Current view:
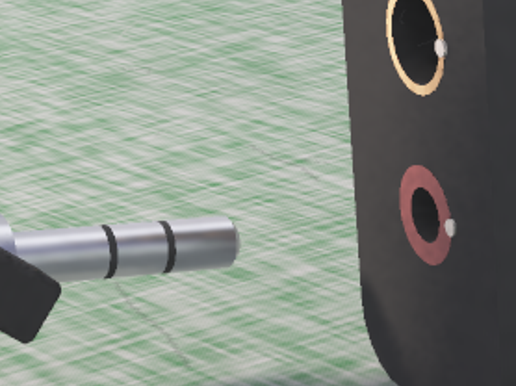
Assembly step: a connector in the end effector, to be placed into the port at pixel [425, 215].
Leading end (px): (232, 241)
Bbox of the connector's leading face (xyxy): [223, 223, 240, 259]
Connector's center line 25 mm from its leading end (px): (40, 257)
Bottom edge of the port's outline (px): (431, 242)
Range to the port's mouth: 30.1 cm
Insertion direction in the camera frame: [0.88, -0.20, 0.43]
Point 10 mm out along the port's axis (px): (349, 232)
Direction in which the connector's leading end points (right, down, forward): [0.88, -0.08, 0.47]
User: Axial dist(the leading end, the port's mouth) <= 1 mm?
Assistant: No
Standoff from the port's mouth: 14.2 mm
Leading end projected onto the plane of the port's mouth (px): (335, 218)
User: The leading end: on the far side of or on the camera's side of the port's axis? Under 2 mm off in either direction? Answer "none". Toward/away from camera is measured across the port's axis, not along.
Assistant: Far side
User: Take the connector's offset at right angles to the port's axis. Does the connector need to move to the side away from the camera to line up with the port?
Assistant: No
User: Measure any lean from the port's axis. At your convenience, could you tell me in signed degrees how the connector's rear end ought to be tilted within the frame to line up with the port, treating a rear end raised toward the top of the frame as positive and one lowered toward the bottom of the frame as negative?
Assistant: -7°
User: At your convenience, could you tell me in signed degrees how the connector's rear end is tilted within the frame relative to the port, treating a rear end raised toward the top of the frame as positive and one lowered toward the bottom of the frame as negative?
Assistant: +7°
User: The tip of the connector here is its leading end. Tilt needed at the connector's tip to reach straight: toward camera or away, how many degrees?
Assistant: Toward, 3°
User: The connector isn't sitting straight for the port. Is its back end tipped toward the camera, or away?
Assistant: Toward
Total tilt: 8 deg
